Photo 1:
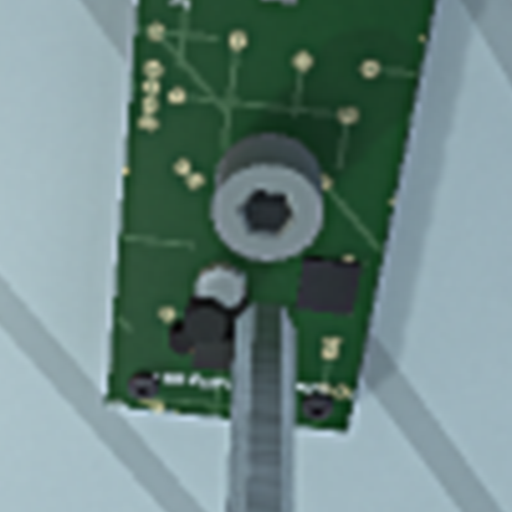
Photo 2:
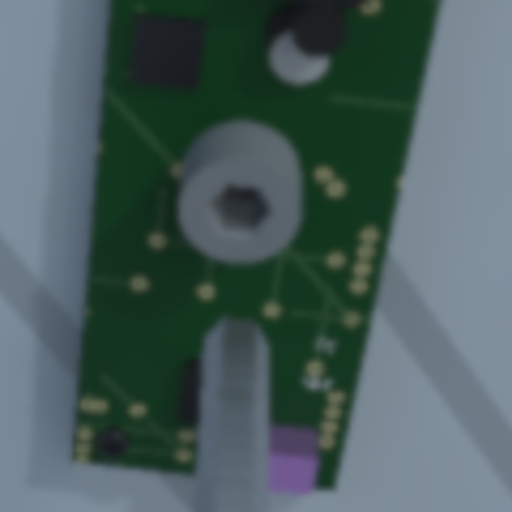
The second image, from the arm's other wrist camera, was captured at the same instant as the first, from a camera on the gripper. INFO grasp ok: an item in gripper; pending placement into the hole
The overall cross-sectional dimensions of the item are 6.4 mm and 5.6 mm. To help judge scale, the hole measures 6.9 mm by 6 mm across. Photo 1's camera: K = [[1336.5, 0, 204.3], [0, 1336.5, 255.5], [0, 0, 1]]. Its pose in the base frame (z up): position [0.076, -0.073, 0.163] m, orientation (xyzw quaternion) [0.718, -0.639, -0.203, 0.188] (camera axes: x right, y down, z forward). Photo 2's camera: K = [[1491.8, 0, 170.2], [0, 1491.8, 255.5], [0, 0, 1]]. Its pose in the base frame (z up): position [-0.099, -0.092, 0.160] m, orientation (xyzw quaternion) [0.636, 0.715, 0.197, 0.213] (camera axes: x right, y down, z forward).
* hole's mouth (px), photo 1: (267, 213)
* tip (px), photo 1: (264, 322)
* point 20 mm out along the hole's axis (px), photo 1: (265, 300)
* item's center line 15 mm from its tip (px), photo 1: (262, 405)
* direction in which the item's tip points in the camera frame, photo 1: [0.05, -0.53, 0.85]
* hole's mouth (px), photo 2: (239, 212)
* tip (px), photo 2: (236, 339)
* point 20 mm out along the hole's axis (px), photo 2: (236, 313)
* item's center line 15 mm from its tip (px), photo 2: (233, 436)
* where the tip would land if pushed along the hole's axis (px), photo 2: (239, 212)
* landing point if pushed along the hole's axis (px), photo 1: (267, 213)
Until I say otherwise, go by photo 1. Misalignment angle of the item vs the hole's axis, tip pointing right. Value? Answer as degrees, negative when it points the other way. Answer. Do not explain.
0
